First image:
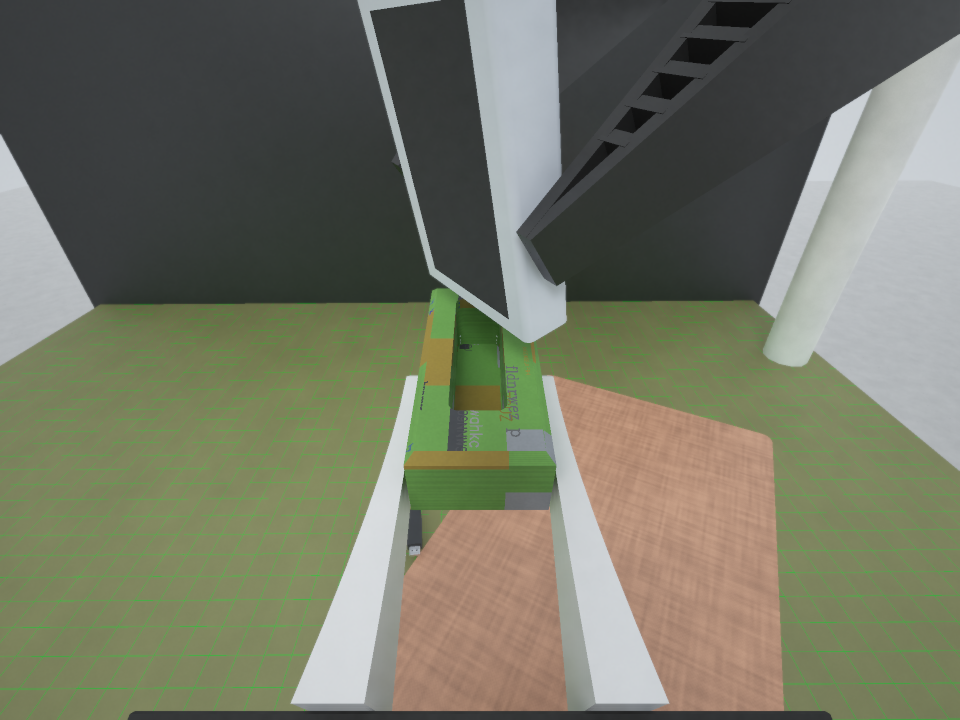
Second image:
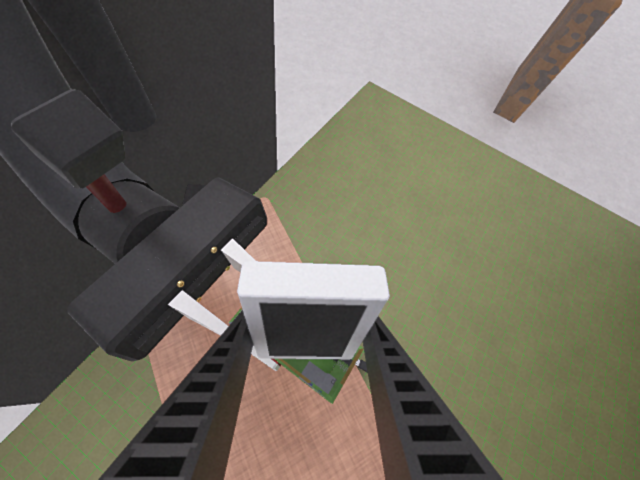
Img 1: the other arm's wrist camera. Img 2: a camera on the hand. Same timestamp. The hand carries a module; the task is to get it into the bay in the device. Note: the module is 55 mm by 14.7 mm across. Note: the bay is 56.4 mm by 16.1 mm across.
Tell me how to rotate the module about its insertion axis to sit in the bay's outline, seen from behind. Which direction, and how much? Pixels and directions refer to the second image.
Clockwise, 34 degrees
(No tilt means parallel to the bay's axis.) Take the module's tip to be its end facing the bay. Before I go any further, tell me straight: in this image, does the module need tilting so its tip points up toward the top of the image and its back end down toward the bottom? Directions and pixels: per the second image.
Yes
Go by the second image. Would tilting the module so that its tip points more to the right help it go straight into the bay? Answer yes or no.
yes
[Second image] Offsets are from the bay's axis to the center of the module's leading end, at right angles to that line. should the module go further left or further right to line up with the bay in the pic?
further left
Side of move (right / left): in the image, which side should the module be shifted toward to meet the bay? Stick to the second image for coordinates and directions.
Left
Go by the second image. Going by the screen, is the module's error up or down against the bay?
The error is down on the screen.
